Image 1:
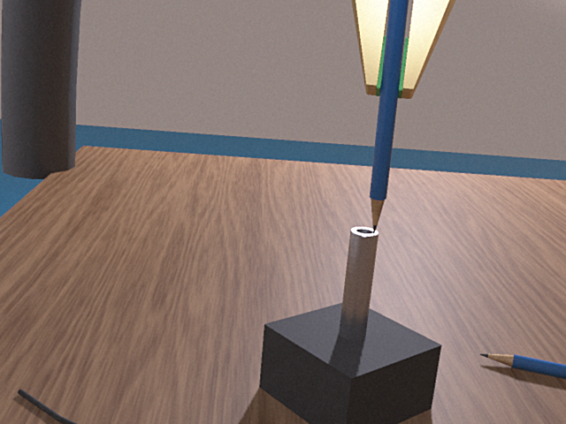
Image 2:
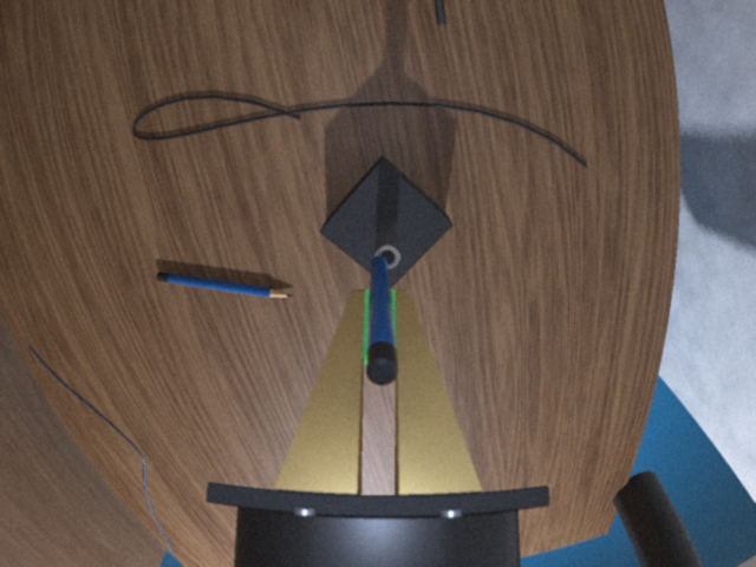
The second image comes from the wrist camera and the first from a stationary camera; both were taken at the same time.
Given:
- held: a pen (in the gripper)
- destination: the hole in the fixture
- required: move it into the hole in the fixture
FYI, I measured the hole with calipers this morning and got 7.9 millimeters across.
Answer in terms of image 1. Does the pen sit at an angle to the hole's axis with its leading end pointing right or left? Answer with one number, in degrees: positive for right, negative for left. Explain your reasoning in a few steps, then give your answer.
Leading end at x=374, y=233
50 mm back along its center line: x=386, y=121
If it were straight, that would be at x=388, y=118
The difference has a component of 1.9 px left
At about 2.46 px/mm, that's 1.9 / 2.46 = 0.8 mm
Its tail end leans asin(0.8 / 50) = 1° that way, so its leading end points right
Answer: 1

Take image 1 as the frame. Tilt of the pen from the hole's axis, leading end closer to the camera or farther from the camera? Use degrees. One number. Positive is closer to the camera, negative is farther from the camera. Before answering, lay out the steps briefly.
If it were straight, the pen would be seen about 73° from end-on
It's seen about 67° from end-on
Its tail end leans 73 - 67 = 6° closer to the camera, so its leading end points farther from the camera
Answer: -6

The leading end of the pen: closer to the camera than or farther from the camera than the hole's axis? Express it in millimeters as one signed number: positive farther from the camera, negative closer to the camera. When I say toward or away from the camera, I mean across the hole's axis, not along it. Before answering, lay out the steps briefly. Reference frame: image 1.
Image 1: leading end at x=374, y=233, hole at x=364, y=231
Image 2: leading end at x=378, y=254, hole at x=387, y=257
Let g be the gap along the axis, d the offset away from image 1's camera, and s the offset to the right in image 1
s ≈ 4.1 mm
In image 1 it looks -0.3 mm out along the axis: 0.95 g + 0.3 d = -0.3
In image 2 it looks -1.7 mm out along the axis: 0.35 g + 0.94 d - 0.03 s = -1.7
Solving: g = 0.2 mm, d = -1.8 mm
Answer: -1.8
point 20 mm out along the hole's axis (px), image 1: x=370, y=187
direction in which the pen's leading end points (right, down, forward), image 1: [-0.05, 0.92, 0.39]
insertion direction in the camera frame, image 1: [-0.08, 0.95, 0.29]
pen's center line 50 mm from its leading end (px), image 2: x=379, y=287
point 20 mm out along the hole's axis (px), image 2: x=387, y=273
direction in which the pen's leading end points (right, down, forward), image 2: [-0.01, -0.31, 0.95]
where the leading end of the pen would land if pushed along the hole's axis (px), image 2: x=378, y=254
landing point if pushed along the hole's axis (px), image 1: x=374, y=233

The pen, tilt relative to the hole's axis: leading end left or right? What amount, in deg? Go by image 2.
left, 1 deg
